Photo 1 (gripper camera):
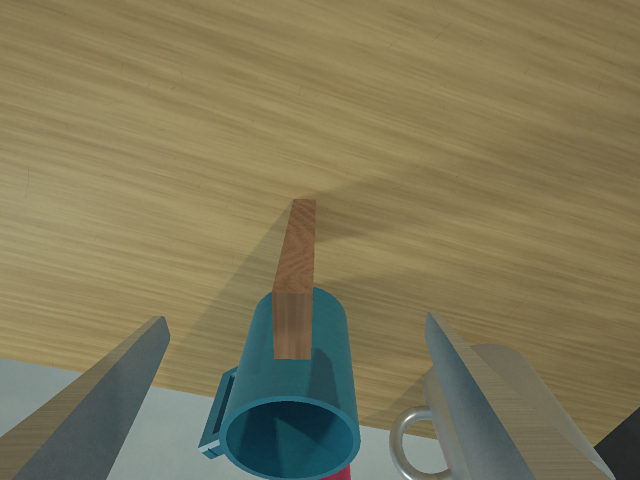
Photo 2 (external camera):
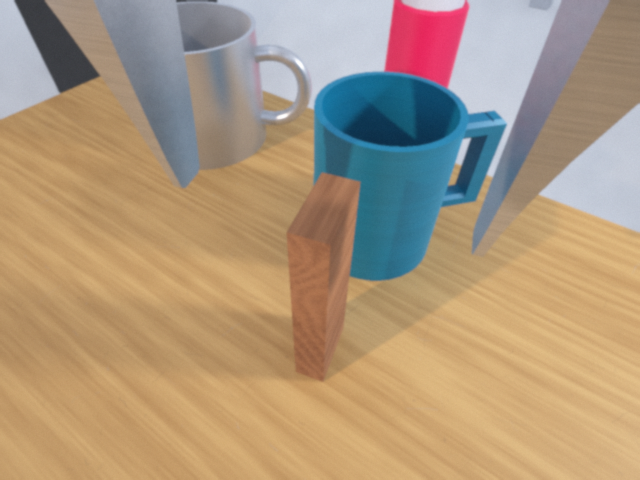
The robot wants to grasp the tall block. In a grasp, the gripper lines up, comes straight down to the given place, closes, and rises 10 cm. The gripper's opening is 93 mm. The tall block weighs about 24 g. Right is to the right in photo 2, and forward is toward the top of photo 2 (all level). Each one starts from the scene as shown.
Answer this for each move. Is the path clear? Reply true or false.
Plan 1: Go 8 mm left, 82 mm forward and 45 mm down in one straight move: false
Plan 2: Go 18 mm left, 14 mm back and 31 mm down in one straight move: true
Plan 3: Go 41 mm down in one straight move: true
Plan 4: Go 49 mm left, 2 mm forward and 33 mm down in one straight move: false
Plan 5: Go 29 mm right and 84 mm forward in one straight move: true
